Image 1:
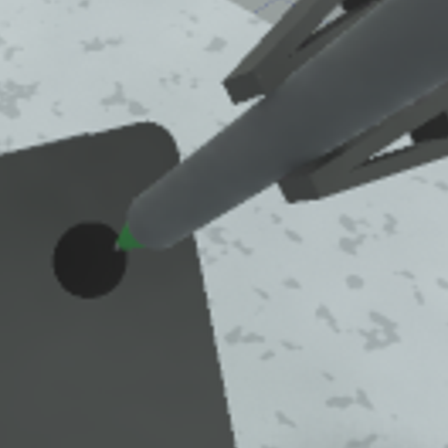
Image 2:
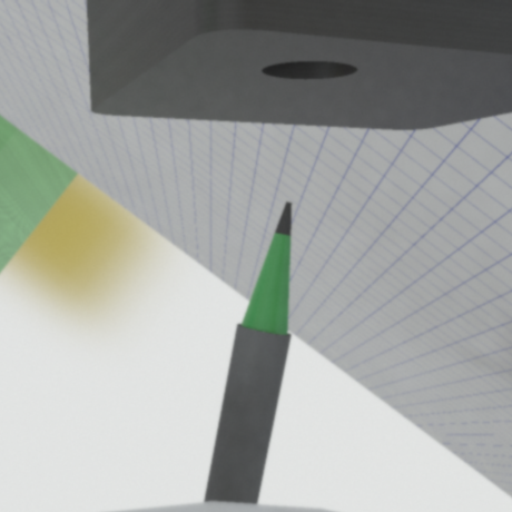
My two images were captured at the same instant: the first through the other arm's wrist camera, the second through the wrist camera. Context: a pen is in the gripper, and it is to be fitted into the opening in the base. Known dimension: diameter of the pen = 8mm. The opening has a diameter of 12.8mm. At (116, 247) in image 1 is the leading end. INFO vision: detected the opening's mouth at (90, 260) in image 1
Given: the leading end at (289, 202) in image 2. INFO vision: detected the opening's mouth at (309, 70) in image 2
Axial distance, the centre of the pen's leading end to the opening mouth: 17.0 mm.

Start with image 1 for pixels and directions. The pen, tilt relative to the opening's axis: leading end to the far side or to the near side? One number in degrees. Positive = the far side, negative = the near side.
4.4
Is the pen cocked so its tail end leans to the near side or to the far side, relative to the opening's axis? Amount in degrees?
4.4° to the near side
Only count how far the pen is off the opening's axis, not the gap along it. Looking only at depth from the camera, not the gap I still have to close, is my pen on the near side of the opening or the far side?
It's on the near side.
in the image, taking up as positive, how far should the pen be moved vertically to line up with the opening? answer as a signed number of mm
-1.6 mm
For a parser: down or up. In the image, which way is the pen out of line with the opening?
up
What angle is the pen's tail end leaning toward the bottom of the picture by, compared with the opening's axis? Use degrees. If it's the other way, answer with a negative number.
-10.0
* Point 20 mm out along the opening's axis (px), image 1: (139, 256)
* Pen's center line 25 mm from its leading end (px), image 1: (175, 207)
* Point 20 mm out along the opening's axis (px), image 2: (307, 223)
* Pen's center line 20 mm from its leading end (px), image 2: (261, 342)
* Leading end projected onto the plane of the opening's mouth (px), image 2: (290, 72)
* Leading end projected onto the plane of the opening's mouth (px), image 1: (76, 251)
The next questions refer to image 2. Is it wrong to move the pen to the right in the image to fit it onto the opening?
No
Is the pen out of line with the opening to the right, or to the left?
left
